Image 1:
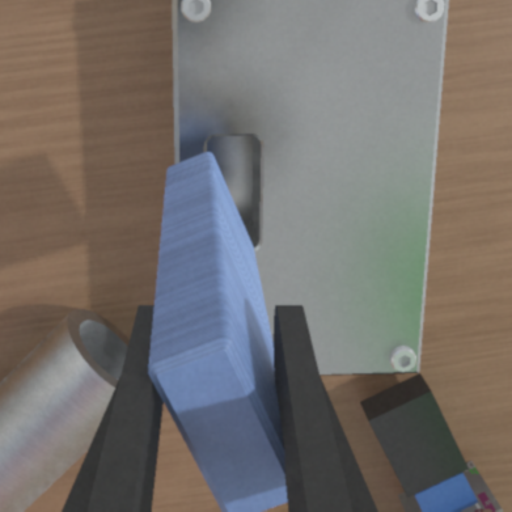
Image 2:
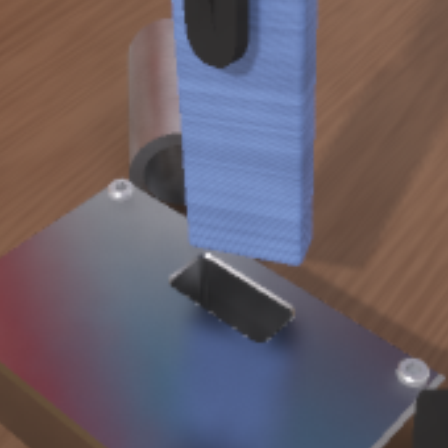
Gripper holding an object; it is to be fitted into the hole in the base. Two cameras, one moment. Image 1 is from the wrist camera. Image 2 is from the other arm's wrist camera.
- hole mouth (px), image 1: (233, 194)
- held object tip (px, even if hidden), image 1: (211, 209)
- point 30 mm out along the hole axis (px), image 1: (244, 233)
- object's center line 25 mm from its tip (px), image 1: (214, 257)
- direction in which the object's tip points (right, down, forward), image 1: [-0.05, -0.34, 0.94]
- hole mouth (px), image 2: (231, 296)
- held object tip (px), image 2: (250, 244)
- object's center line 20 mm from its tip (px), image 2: (248, 174)
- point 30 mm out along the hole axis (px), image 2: (235, 200)
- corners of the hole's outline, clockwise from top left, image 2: (167, 281), (204, 253), (297, 311), (260, 343)
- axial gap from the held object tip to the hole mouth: 13 mm
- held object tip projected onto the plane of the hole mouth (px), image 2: (248, 282)
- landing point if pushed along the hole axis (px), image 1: (209, 194)
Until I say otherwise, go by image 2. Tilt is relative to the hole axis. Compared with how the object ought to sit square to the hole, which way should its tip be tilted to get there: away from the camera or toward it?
Away from the camera
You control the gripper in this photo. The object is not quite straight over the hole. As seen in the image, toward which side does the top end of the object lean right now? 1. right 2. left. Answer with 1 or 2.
2
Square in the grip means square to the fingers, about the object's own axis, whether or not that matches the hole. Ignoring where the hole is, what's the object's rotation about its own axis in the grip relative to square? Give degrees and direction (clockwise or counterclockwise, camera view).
22° counterclockwise
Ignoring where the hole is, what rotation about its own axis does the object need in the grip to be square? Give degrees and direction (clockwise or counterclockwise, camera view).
22° clockwise
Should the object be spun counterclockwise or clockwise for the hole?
Clockwise
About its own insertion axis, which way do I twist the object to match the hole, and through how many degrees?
Clockwise, through 23 degrees.
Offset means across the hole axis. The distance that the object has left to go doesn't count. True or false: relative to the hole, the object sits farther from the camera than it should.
True
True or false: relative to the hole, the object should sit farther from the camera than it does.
False
